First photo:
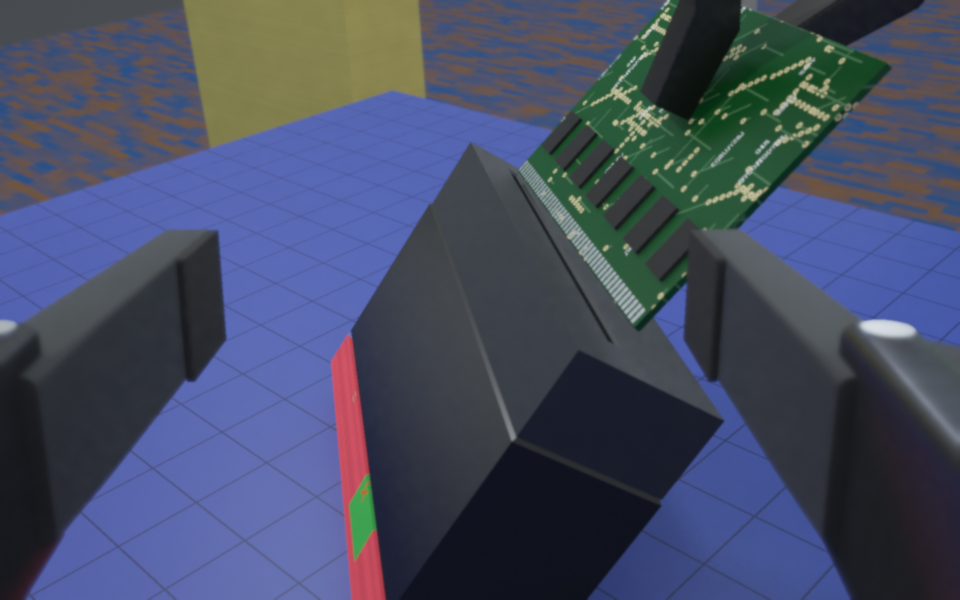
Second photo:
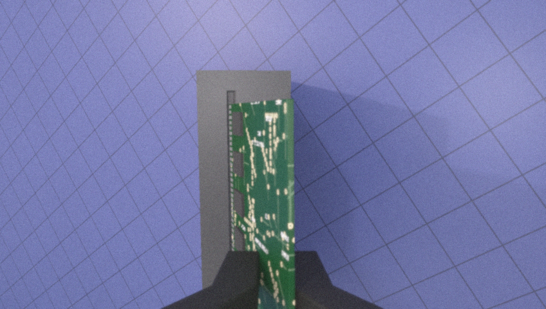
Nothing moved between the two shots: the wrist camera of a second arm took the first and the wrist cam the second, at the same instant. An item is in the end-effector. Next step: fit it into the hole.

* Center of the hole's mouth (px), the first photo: [554, 242]
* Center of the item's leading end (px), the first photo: [567, 237]
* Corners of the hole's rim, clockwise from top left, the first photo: [511, 172], [518, 176], [615, 340], [606, 335]
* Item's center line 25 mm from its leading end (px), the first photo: [639, 158]
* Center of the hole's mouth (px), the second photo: [233, 217]
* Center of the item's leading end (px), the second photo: [233, 229]
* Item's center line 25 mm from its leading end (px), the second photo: [249, 249]
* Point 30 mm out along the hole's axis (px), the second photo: [236, 242]
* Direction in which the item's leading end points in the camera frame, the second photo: [-0.30, -0.10, 0.95]
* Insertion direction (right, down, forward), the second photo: [-0.13, -0.15, 0.98]
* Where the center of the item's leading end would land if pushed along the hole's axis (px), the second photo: [233, 227]
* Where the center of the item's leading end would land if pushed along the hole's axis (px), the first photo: [558, 249]
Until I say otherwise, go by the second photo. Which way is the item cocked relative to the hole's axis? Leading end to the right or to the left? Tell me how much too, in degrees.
Left, 10°
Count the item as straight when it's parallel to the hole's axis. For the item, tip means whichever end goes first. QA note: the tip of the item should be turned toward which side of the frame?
Right
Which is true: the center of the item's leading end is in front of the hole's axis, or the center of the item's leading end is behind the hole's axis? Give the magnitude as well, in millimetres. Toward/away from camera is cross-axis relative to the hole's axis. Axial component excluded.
Behind, 4 mm
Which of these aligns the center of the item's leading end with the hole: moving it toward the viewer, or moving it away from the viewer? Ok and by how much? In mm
Toward, 4 mm
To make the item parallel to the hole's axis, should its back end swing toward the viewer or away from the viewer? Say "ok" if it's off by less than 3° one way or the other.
ok
